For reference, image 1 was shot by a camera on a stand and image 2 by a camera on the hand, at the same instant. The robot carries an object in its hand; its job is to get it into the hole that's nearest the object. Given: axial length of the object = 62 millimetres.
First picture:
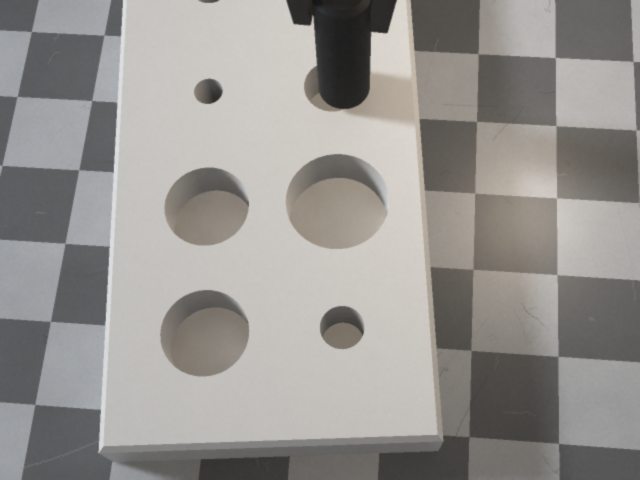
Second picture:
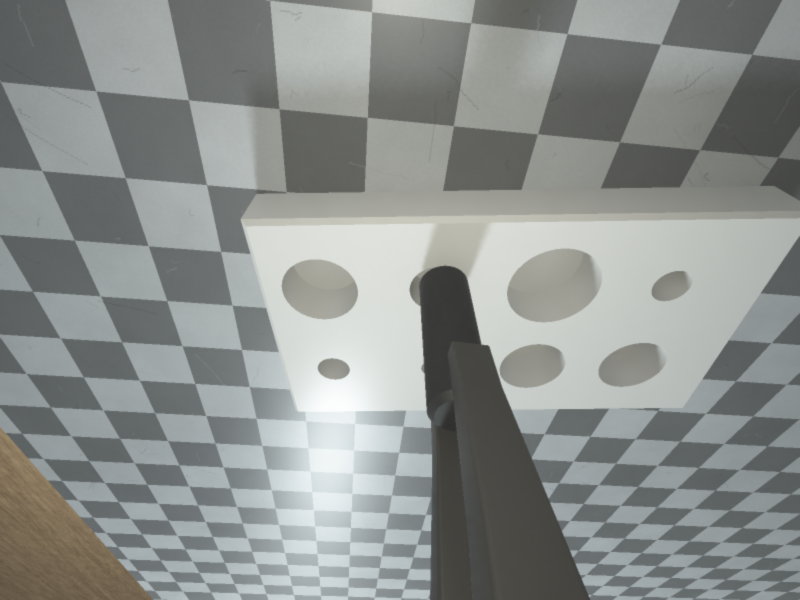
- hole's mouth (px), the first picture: (332, 85)
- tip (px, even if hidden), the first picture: (344, 89)
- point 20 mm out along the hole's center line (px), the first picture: (331, 57)
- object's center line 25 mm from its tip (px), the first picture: (343, 53)
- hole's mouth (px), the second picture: (436, 289)
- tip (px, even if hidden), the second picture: (443, 282)
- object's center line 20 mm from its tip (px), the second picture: (447, 316)
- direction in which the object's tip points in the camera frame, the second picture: [0.00, -0.63, 0.78]
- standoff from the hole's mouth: 1.3 mm
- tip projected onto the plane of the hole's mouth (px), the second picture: (442, 281)
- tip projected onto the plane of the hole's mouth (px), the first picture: (344, 90)
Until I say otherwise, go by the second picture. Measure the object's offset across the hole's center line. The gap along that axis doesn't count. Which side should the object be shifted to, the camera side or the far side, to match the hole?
The far side, 3.8 mm.
